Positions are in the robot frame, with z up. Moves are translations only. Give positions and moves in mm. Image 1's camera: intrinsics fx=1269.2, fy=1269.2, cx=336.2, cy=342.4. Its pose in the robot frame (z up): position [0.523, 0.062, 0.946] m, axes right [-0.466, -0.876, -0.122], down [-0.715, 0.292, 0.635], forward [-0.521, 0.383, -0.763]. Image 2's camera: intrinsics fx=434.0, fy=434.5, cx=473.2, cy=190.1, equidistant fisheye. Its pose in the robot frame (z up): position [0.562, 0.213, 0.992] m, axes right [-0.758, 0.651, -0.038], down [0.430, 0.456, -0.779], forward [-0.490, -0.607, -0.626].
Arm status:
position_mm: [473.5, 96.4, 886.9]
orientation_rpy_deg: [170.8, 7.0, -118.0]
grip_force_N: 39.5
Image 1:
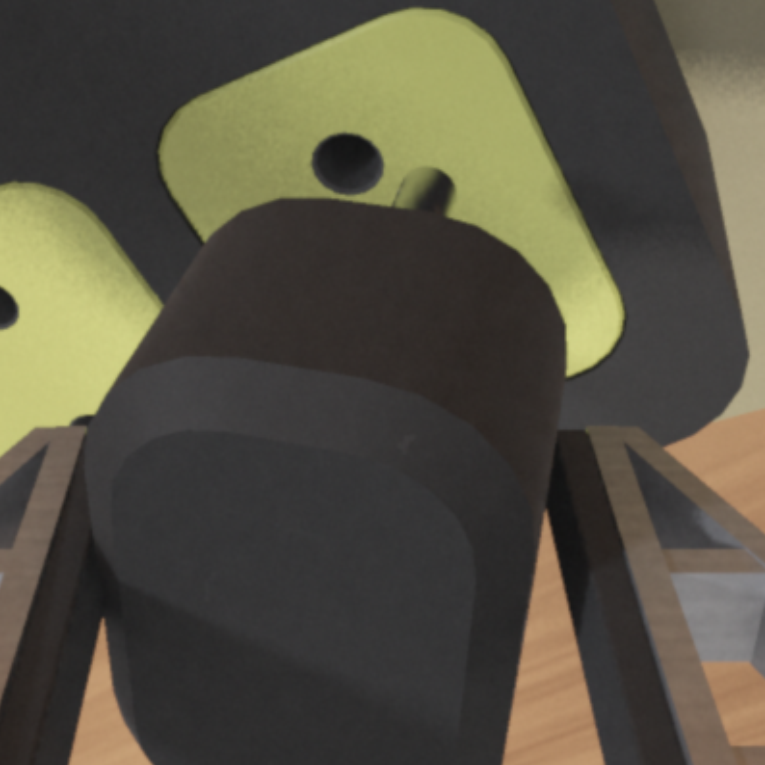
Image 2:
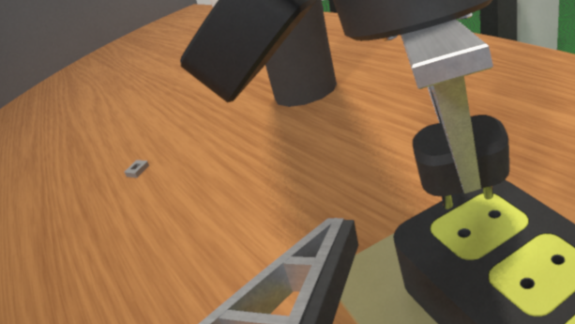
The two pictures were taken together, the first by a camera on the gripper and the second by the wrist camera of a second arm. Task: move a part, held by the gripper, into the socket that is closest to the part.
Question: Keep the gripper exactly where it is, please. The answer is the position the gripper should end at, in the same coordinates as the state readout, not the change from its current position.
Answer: [473.5, 96.4, 886.9]

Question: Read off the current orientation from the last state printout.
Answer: [170.8, 7.0, -118.0]
